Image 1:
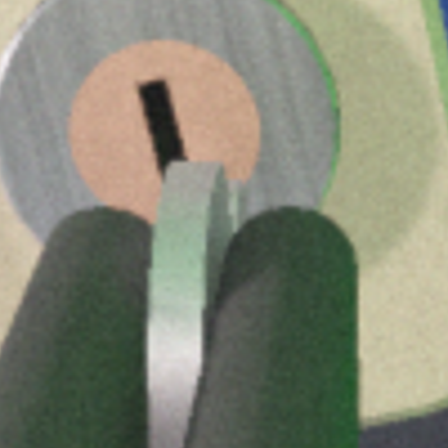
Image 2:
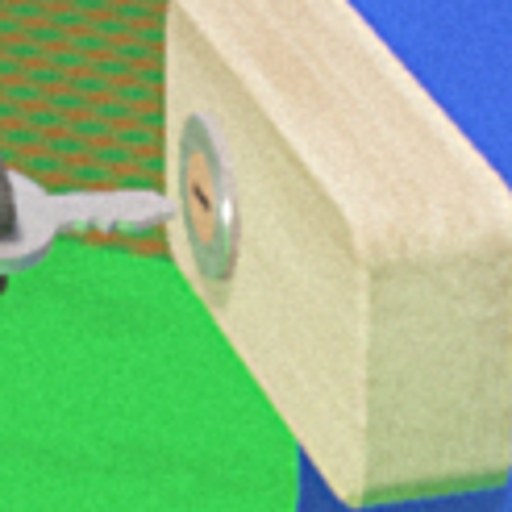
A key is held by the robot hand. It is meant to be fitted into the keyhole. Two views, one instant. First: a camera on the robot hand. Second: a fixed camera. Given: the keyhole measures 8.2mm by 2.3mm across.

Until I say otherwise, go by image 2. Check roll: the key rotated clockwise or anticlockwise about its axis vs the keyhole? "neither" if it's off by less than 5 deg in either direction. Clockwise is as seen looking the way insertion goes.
Clockwise
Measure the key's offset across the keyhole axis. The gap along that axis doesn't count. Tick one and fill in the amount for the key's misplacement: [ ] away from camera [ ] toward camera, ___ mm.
Away from camera, 6 mm
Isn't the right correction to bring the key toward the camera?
Yes
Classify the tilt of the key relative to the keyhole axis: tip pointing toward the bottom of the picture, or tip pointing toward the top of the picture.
Down
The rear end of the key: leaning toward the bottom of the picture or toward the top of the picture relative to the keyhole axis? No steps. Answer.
Up
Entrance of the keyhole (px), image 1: [164, 133]
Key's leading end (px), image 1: [234, 196]
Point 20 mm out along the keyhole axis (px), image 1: [148, 216]
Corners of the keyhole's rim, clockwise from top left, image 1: [135, 83], [166, 76], [193, 183], [163, 189]
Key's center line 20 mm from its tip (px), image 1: [211, 299]
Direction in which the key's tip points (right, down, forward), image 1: [0.00, -0.37, 0.93]
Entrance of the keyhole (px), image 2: [201, 197]
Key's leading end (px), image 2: [175, 210]
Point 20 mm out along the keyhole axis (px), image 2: [70, 211]
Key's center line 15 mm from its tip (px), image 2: [77, 215]
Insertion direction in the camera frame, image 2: [0.92, -0.12, 0.38]
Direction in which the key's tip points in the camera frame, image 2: [0.92, -0.06, 0.38]
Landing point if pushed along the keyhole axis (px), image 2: [191, 208]
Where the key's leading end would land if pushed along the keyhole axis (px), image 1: [235, 185]
